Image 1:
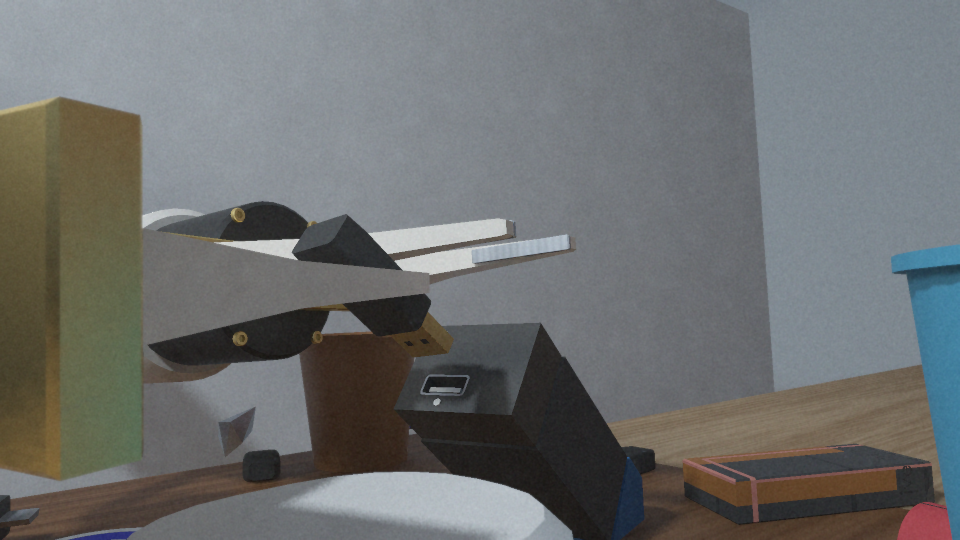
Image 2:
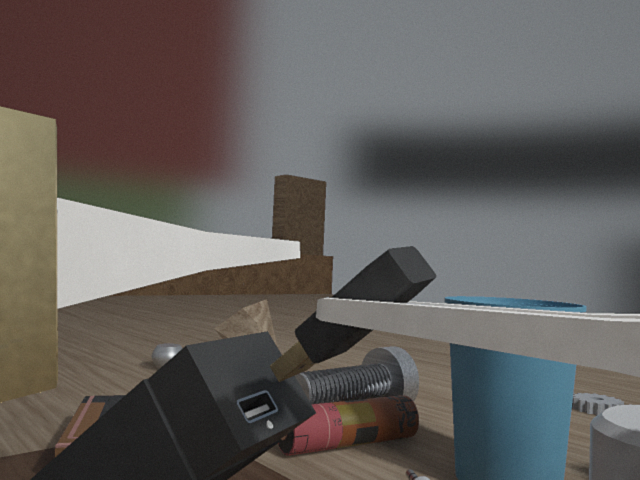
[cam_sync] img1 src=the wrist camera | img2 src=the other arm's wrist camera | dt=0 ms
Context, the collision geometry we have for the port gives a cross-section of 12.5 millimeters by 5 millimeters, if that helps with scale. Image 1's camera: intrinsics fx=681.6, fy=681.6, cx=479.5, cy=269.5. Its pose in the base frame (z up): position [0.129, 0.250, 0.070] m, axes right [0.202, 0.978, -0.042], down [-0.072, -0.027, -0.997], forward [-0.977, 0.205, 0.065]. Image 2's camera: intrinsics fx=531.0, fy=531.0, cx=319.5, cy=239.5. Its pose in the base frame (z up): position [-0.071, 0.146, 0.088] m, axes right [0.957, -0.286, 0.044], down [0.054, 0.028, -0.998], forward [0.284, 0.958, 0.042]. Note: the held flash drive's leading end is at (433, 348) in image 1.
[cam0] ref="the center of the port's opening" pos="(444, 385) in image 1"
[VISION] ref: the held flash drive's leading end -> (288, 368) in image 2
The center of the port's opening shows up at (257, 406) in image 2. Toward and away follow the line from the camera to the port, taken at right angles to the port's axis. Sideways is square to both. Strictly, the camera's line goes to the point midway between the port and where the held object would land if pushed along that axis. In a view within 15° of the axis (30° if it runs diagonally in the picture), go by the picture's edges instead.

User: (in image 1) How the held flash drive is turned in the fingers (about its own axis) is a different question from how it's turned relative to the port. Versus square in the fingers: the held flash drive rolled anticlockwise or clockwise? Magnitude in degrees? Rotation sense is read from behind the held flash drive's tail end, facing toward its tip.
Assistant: 0 deg
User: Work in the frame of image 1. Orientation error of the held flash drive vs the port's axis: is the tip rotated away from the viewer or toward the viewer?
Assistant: toward
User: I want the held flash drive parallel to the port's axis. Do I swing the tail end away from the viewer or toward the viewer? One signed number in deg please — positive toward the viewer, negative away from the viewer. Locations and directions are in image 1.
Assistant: 6
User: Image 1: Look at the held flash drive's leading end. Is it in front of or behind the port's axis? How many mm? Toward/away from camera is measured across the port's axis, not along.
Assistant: behind, 0.2 mm
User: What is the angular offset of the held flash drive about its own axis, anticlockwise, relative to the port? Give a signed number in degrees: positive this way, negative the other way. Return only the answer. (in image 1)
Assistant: 0
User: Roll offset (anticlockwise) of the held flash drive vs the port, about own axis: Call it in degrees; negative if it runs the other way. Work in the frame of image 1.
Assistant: 0
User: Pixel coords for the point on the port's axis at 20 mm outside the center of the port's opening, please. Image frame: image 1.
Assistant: (405, 338)
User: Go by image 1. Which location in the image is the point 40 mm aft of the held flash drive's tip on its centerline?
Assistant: (326, 241)
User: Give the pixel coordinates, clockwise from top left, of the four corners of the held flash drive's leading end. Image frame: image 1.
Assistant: (419, 343), (454, 338), (448, 353), (413, 358)
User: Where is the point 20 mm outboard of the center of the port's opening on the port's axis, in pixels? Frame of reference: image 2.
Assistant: (315, 361)
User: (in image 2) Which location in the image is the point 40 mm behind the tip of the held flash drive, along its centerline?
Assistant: (405, 270)
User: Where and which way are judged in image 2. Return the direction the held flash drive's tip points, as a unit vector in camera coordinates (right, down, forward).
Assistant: [-0.64, 0.62, 0.45]
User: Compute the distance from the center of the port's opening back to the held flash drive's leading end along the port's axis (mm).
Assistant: 11.6 mm
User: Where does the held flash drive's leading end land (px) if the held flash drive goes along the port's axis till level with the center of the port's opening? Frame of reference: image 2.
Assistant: (256, 393)
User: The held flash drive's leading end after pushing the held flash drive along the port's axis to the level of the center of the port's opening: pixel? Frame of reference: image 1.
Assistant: (455, 375)
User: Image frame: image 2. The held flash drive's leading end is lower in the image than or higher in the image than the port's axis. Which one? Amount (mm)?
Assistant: higher, 2.6 mm
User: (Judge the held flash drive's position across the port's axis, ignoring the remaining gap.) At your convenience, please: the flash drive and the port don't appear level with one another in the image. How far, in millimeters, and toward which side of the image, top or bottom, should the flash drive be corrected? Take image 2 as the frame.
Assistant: Toward the bottom, 2.6 mm
